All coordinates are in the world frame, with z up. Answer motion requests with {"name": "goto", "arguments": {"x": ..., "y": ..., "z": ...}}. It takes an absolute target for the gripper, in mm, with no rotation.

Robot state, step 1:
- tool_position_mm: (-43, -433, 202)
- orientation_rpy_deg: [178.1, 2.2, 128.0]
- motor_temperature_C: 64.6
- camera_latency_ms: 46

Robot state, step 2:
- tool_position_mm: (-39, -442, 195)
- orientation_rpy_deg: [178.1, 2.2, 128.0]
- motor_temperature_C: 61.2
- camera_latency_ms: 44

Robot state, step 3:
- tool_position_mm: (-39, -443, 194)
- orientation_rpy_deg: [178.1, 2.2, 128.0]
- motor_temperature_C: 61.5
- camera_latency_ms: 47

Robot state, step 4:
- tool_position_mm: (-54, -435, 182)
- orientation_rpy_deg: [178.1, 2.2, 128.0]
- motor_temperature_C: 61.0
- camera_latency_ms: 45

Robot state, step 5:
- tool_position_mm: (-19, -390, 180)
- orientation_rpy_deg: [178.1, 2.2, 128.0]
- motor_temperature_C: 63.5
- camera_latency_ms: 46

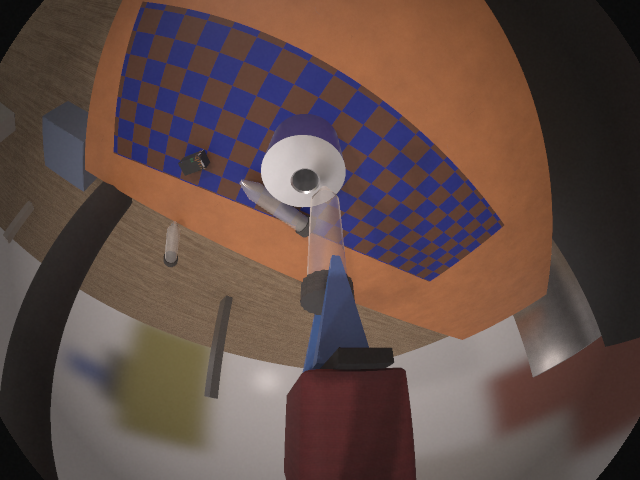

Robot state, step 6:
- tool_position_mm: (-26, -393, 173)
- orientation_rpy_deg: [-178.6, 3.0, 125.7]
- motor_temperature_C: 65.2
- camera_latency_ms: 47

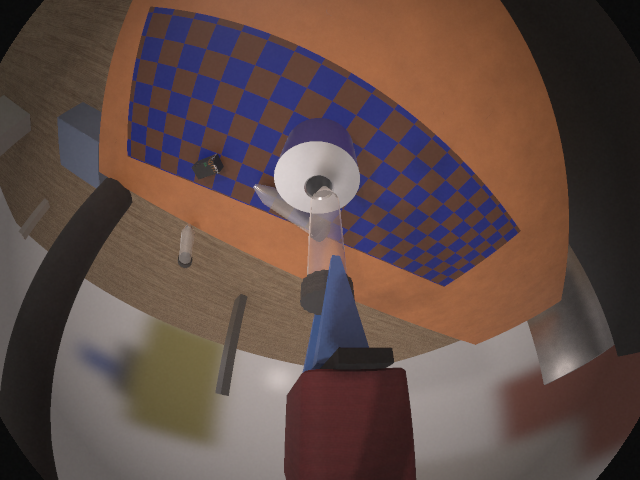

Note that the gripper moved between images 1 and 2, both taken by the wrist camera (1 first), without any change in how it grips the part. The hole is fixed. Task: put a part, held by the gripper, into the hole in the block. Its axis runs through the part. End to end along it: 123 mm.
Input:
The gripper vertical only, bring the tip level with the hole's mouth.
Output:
{"name": "goto", "arguments": {"x": -26, "y": -393, "z": 173}}

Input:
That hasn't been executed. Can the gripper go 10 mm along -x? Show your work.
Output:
Now at (-26, -393, 173)
Move by (-10, 0, 0)
x: -26 - 10 = -36
y: -393 + 0 = -393
z: 173 + 0 = 173
So: {"name": "goto", "arguments": {"x": -36, "y": -393, "z": 173}}
